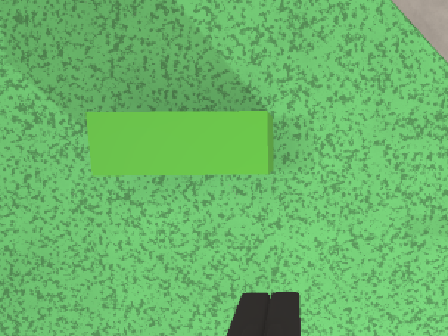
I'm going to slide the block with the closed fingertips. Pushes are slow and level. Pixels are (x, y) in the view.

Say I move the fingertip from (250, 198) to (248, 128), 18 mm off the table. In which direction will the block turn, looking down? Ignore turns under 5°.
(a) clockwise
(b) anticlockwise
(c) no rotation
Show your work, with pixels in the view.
In the view, it goes mostly up.
The center of mass is at (190, 144).
The push's line passes right of the center of mass.
Pushing up, right of the center of mass, turns it counterclockwise.
Answer: b
